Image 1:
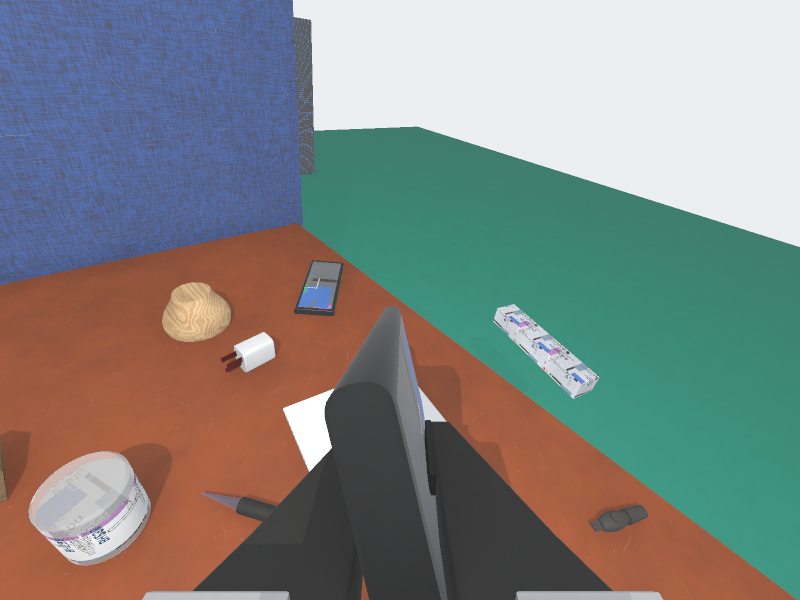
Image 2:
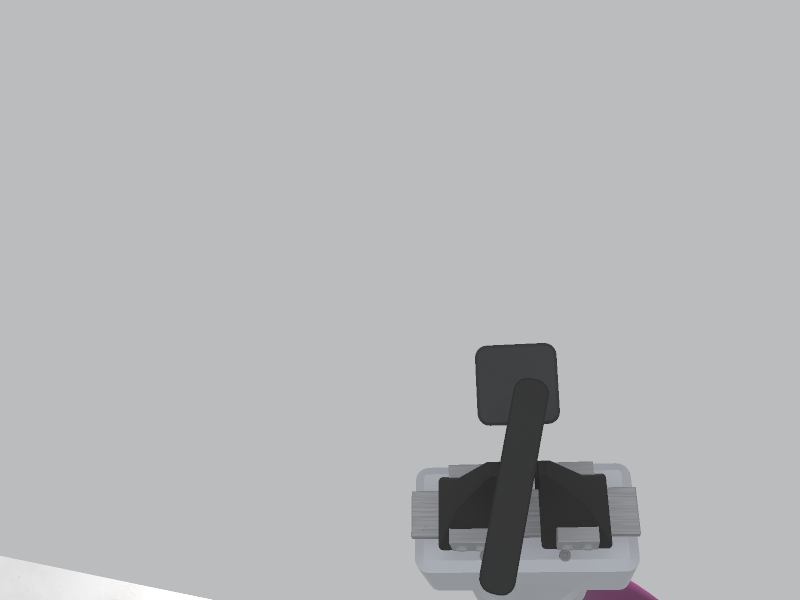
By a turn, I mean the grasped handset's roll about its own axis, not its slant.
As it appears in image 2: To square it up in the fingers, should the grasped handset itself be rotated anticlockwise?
yes
